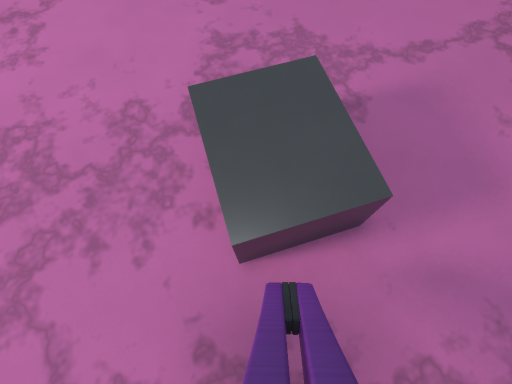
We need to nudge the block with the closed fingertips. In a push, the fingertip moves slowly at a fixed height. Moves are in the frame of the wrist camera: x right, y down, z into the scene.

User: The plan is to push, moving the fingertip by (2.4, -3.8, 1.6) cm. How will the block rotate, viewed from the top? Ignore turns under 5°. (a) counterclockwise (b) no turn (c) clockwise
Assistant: a

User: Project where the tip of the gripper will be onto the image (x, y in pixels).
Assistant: (340, 186)
